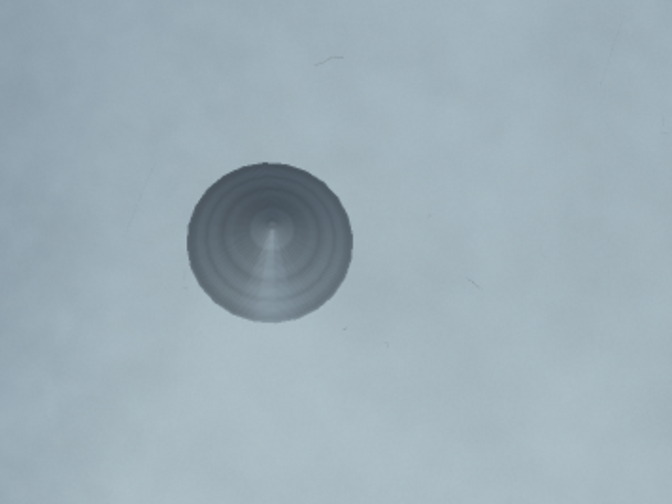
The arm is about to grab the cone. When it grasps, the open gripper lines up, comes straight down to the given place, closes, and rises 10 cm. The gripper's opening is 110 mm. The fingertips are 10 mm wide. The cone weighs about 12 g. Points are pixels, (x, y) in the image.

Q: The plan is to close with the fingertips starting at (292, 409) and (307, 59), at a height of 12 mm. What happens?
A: It slips out of the fingers as they lift.
